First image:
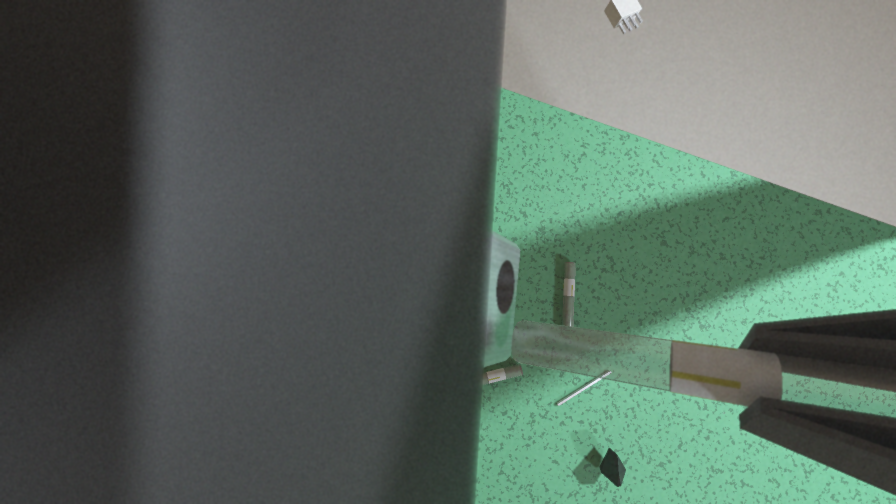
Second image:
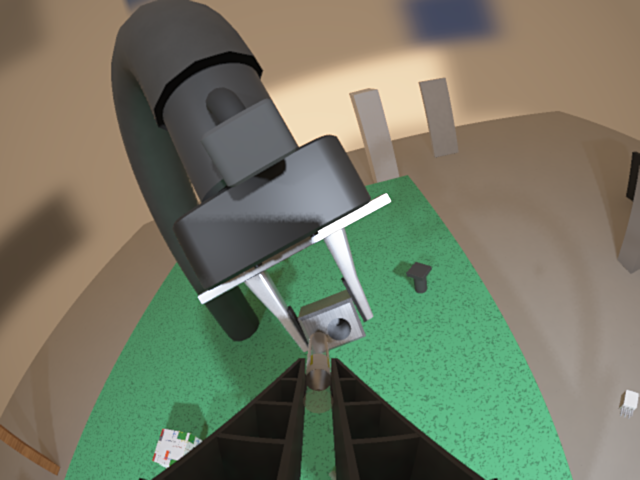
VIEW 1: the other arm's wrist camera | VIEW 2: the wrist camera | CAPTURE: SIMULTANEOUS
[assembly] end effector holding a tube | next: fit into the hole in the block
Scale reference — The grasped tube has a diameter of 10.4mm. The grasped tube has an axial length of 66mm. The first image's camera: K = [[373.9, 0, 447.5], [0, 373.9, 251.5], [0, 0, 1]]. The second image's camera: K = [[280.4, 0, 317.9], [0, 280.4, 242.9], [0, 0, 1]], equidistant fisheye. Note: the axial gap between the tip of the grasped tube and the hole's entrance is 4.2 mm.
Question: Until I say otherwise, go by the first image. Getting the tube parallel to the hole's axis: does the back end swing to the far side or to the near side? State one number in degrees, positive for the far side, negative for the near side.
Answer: 0
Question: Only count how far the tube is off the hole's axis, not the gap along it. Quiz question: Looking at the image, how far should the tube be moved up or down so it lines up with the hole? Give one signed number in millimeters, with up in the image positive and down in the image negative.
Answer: +13.0 mm
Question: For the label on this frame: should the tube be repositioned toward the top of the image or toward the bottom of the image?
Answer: Top
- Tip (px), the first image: (517,340)
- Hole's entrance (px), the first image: (505,286)
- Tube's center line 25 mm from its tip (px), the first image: (628,358)
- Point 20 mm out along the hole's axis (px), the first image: (587,294)
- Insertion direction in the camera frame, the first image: [-0.88, -0.04, 0.48]
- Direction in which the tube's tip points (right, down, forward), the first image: [-0.88, -0.04, 0.48]
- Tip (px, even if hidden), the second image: (318,339)
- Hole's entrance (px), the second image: (339,329)
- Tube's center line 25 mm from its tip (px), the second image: (318,357)
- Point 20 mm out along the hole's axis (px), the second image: (342,340)
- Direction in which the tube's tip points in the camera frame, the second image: [0.00, 0.00, 1.00]
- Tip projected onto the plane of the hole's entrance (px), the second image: (318,337)
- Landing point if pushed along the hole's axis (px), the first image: (501,338)
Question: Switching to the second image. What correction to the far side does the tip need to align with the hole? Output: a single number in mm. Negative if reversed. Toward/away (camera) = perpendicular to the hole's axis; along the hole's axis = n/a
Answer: -3.6
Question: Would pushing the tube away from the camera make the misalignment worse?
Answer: Yes
